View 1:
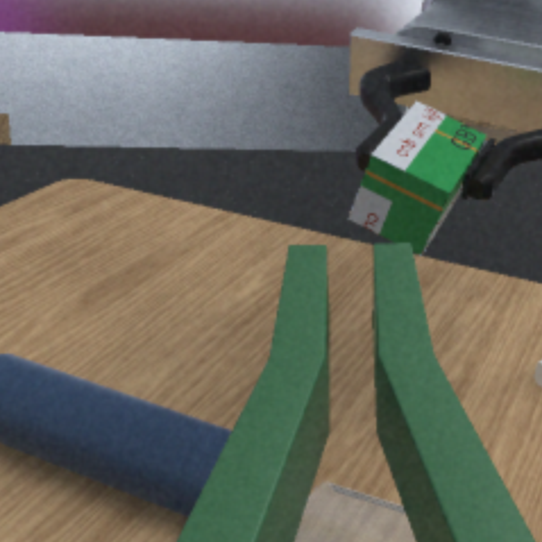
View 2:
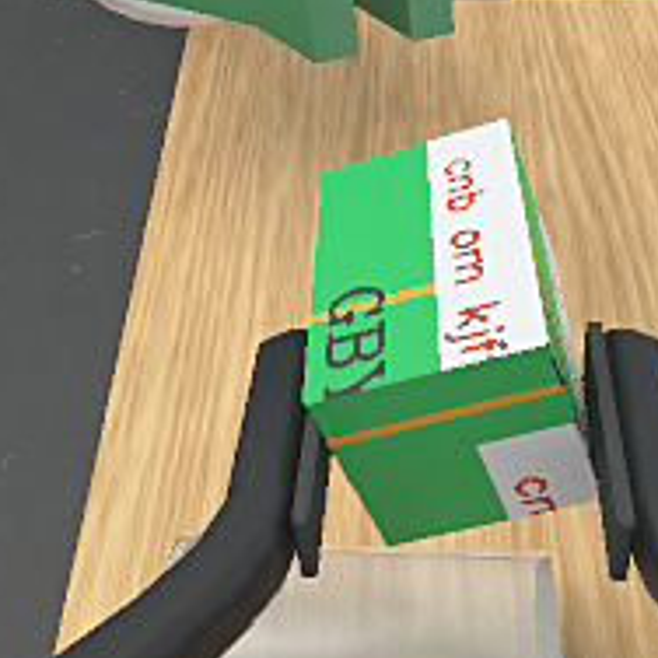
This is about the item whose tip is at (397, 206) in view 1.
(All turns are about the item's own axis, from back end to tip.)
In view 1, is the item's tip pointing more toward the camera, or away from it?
Toward

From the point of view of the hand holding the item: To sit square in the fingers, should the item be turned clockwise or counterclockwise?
Clockwise
